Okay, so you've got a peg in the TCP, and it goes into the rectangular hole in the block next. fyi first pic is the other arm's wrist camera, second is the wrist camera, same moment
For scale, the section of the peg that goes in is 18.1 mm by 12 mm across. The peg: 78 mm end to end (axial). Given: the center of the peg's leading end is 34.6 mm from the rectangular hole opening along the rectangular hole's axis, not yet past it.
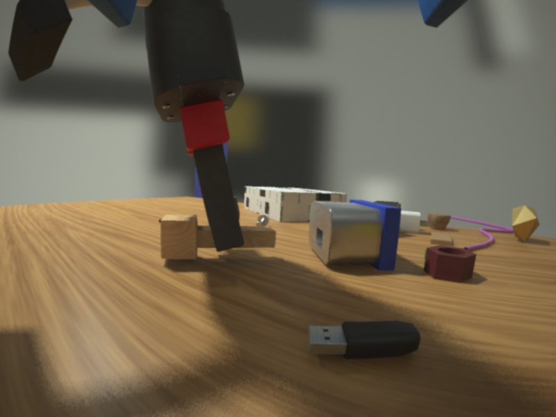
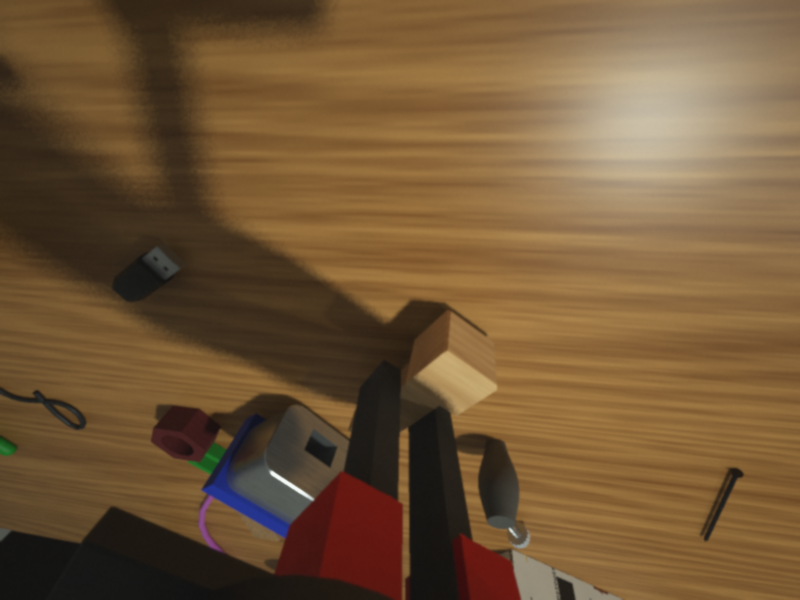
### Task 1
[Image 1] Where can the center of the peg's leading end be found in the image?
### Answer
[272, 236]
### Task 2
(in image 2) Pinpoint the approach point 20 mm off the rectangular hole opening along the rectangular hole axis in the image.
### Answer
[345, 437]
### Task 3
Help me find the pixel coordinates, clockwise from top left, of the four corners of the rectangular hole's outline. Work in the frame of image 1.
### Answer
[316, 226], [322, 231], [321, 249], [315, 243]
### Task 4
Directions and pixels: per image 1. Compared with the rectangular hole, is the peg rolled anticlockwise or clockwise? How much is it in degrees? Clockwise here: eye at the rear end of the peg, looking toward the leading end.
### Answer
0°
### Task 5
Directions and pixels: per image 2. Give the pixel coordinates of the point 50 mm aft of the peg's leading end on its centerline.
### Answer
[426, 381]
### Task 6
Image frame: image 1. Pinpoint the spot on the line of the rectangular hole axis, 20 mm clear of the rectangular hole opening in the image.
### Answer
[292, 237]
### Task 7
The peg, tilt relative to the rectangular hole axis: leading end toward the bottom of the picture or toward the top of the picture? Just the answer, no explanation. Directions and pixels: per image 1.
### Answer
up
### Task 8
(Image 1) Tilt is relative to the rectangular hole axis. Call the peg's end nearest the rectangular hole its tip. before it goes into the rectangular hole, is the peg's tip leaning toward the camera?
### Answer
no
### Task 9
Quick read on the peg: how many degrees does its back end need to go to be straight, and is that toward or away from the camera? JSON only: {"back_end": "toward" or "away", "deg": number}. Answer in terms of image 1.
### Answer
{"back_end": "away", "deg": 12}
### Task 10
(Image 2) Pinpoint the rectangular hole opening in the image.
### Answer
[321, 448]
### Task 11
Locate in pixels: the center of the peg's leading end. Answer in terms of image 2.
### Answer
[365, 429]
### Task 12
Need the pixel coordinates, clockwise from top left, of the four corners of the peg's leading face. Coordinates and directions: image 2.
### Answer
[354, 413], [380, 428], [375, 445], [349, 430]
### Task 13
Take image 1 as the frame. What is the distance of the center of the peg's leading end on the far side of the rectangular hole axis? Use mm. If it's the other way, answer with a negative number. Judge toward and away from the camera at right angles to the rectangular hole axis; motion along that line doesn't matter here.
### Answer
0
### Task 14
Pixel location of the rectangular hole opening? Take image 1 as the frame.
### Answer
[319, 237]
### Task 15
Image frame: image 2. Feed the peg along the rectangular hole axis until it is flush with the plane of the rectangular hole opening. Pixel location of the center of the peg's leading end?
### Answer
[321, 448]
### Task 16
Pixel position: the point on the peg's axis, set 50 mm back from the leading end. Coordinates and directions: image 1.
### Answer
[202, 236]
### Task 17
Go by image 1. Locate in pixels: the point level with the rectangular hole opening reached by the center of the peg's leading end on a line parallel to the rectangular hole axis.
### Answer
[319, 237]
